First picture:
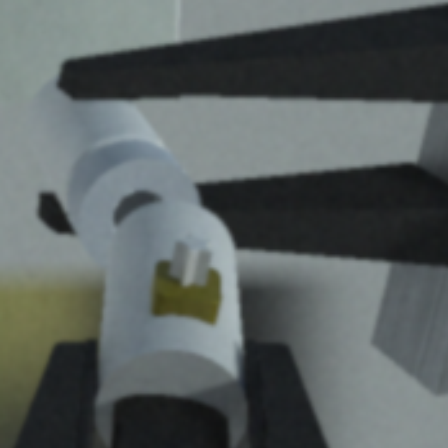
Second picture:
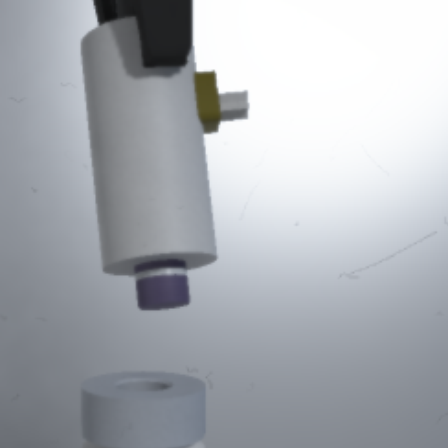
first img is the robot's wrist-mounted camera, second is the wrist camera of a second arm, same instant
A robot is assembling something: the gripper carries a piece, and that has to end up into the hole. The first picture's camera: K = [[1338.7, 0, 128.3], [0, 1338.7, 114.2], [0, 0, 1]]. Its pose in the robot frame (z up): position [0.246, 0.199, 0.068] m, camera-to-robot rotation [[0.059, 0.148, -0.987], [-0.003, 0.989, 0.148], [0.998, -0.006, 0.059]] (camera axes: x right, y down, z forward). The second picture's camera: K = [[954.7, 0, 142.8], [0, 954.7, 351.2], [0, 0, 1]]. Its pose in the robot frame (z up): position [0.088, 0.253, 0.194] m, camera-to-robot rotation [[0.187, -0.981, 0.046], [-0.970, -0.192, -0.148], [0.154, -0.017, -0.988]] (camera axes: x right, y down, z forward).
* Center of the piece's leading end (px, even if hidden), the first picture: (171, 233)
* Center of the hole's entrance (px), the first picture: (139, 217)
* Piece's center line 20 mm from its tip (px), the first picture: (171, 333)
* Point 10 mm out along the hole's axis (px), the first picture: (163, 254)
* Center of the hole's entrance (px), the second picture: (143, 384)
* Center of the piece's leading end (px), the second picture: (164, 306)
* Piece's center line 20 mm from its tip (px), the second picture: (147, 143)
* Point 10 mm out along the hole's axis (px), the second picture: (143, 303)
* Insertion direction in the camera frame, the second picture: [0.00, 0.98, 0.19]
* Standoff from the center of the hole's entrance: 10 mm
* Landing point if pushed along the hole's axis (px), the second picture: (164, 385)
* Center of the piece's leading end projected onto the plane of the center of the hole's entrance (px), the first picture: (147, 198)
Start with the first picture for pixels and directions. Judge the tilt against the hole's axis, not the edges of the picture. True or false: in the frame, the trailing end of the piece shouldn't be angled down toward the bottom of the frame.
True
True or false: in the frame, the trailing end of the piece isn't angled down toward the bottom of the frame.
False
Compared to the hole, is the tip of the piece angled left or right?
Right.
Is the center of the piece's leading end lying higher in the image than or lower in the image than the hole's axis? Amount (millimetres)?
2 mm higher
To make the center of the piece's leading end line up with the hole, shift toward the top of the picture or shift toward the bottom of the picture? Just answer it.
Down
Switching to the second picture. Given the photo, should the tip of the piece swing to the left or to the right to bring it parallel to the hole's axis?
Left
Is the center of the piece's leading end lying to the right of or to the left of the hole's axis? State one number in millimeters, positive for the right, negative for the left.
+3
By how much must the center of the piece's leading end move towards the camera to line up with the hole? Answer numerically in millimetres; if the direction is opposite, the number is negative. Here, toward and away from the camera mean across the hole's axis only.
0
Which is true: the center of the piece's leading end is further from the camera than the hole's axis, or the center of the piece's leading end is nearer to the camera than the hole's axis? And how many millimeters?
0 mm
